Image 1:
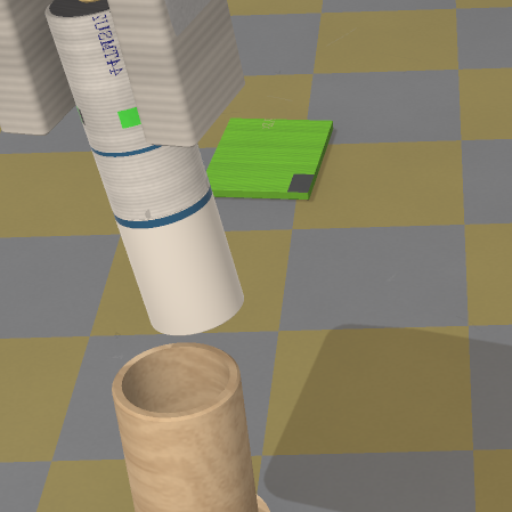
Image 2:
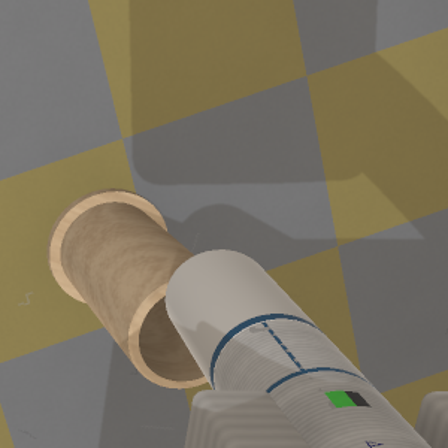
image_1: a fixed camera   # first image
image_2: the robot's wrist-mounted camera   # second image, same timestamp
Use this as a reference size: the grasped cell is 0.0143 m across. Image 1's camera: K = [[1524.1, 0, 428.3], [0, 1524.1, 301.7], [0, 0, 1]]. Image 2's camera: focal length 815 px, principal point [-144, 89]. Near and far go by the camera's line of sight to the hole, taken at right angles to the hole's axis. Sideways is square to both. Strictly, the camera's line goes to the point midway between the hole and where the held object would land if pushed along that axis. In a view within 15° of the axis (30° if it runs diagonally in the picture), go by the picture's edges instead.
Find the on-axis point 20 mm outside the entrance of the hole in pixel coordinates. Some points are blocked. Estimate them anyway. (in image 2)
[268, 417]
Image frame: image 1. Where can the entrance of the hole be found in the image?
[175, 378]
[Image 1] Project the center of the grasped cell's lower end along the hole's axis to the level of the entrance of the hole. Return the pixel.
[202, 342]
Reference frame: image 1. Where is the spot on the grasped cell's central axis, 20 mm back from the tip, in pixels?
[160, 193]
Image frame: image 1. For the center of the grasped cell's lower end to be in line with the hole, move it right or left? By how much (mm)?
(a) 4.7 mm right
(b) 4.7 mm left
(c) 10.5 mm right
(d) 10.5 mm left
b
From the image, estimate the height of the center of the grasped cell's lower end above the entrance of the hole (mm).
5.9
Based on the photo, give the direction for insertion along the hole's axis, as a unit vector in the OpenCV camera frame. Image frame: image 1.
[0.03, 0.82, 0.57]
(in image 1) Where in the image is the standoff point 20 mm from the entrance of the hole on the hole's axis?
[157, 265]
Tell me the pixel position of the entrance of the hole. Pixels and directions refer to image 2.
[189, 334]
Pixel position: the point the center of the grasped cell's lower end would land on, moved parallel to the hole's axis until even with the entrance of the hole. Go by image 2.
[195, 276]
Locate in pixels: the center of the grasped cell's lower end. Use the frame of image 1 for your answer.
[198, 310]
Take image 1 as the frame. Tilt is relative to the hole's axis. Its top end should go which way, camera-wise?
Toward the camera.
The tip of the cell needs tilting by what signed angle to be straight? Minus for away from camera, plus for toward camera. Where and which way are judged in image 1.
-6°
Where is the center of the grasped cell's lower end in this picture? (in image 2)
[216, 296]
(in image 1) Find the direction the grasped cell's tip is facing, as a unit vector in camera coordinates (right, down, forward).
[0.19, 0.84, 0.51]
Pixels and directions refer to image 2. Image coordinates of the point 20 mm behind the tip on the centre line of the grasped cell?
[278, 376]
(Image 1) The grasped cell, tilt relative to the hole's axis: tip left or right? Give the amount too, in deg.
8° right
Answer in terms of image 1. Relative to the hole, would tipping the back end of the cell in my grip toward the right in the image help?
Yes
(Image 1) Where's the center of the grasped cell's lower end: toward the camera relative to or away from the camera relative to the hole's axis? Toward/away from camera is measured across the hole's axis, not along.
away
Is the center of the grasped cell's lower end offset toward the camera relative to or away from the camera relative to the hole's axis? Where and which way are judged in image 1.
away
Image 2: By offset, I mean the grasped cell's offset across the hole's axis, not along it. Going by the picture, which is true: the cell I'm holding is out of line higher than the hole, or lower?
higher
